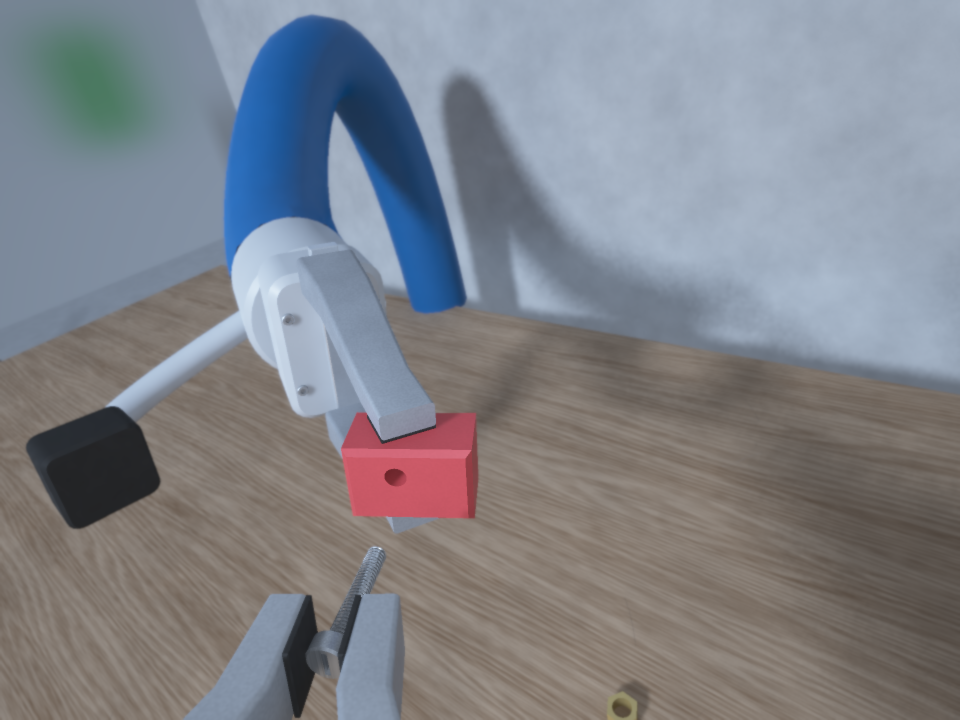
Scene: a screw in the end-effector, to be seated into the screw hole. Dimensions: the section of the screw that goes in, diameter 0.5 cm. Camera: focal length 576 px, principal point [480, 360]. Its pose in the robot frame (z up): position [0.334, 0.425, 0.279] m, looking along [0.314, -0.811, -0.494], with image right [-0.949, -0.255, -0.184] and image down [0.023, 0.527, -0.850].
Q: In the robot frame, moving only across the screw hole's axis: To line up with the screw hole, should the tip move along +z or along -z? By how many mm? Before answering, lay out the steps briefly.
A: Move right ≈ -0.9 mm, along [-0.88, -0.17, -0.45]
Move to the far side ≈ -1.5 mm, along [0.43, 0.13, -0.89]
z: -0.9 × -0.45 + -1.5 × -0.89 = 1.7 mm
Answer: +z, 1.7 mm
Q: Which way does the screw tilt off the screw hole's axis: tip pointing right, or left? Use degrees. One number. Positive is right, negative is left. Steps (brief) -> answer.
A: Tip at [377, 553]
30 mm back along its center line: [327, 662]
If it were straight, that would be at [345, 667]
The difference has a component of 19.4 px left
At about 4.94 px/mm, that's 19.4 / 4.94 = 3.9 mm
Its tail end leans asin(3.9 / 30) = 7° that way, so its tip points right
Answer: +7
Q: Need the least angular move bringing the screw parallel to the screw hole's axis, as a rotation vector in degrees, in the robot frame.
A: [-3, -1, 7]
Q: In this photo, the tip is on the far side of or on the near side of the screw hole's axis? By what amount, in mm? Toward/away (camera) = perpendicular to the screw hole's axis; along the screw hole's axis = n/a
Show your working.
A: Tip at [377, 553], screw hole at [395, 477]
Gap along the axis ≈ 26.7 mm
Pushed straight in, it lands at [397, 482]
Its miss has a component of 4.0 px to the far side
Scale that way ≈ 2.65 px/mm
Offset = 4.0 / 2.65 = 1.5 mm
Answer: far side, 1.5 mm
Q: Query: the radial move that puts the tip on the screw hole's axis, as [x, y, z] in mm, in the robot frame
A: [0.2, 0.0, 1.8]
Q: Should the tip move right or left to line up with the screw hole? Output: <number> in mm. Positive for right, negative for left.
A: -0.9
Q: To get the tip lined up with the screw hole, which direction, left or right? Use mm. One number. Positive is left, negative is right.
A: +0.9
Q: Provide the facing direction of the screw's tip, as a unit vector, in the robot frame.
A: [0.09, -0.99, -0.09]
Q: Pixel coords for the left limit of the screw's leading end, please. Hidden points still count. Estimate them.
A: [368, 550]
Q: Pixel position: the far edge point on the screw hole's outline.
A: [393, 485]
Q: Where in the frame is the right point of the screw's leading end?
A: [386, 556]
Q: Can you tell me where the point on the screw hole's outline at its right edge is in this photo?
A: [406, 480]
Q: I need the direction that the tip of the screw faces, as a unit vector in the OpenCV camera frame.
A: [0.19, -0.44, 0.88]
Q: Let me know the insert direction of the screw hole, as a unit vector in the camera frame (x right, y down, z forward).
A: [0.06, -0.48, 0.88]
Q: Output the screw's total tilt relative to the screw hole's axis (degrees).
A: 8°
